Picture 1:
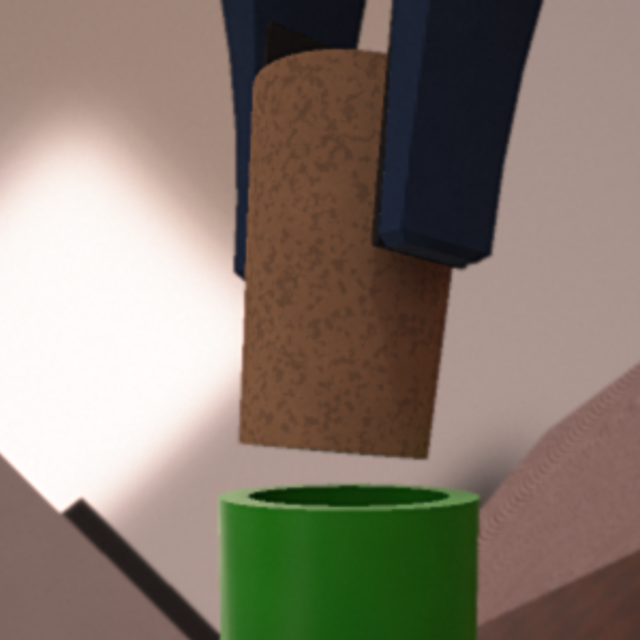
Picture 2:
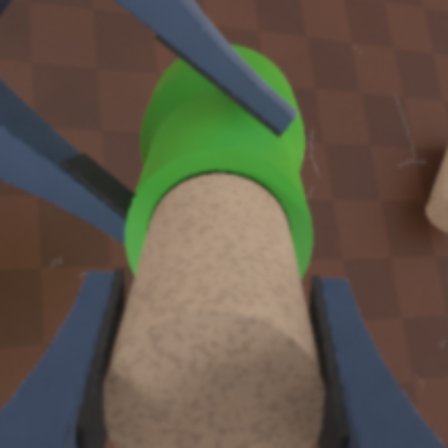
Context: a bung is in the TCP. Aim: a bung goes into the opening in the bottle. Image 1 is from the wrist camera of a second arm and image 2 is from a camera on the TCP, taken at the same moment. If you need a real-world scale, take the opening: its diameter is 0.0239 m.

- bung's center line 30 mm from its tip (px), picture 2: (215, 355)

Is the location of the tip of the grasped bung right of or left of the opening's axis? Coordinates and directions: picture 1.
left

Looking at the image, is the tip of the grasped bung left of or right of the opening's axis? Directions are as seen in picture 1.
left
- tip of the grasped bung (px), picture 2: (219, 238)

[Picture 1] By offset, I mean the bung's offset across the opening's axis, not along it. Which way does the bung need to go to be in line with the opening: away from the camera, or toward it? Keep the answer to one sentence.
It needs to go away from the camera.

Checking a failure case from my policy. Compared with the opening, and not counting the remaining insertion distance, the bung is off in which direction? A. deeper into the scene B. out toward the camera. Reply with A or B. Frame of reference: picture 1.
B

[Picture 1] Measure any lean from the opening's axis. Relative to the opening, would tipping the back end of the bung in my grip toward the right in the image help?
No
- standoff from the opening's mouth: 5.2 mm
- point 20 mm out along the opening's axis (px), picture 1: (348, 322)

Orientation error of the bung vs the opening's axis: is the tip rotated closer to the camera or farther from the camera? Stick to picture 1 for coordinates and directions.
closer
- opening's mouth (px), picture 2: (219, 239)
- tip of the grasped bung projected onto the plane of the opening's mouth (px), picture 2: (219, 226)
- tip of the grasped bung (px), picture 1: (333, 451)
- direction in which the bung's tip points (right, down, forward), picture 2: [0.00, -0.34, 0.94]
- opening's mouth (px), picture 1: (348, 494)
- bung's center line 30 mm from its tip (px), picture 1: (355, 188)
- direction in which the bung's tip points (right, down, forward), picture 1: [-0.09, 0.99, 0.06]
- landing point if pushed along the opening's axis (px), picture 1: (333, 496)
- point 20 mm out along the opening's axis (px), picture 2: (217, 293)
